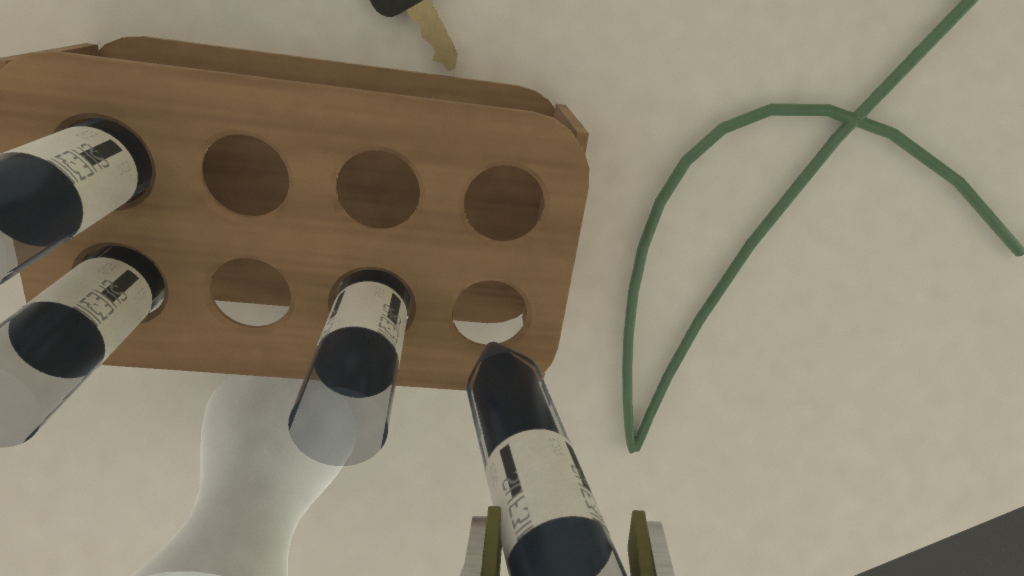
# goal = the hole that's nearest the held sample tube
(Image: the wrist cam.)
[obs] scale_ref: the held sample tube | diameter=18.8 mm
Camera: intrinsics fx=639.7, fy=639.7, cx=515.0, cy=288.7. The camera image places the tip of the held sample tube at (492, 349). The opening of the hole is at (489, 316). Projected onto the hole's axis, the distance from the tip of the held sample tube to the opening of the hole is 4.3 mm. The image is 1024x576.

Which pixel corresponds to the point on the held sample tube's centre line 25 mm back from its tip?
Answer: (510, 404)

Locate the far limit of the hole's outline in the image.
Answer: (492, 348)

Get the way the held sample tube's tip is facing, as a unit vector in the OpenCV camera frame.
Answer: [-0.20, -0.44, 0.88]

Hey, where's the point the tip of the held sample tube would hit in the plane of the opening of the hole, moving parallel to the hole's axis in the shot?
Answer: (492, 341)

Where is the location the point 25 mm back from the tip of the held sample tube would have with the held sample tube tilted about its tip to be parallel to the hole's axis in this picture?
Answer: (497, 404)

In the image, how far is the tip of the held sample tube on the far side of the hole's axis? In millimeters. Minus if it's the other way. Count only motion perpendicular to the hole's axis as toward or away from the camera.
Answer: 7.7

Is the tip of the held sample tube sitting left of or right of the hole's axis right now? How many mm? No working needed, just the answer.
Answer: Right, 0.1 mm

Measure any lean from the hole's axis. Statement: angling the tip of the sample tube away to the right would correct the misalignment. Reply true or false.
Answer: true

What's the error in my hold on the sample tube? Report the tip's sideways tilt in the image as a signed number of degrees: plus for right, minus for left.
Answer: -7°

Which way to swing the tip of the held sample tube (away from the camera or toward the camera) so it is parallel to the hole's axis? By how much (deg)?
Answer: Away, 1 deg

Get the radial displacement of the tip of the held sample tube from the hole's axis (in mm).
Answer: 7.7 mm
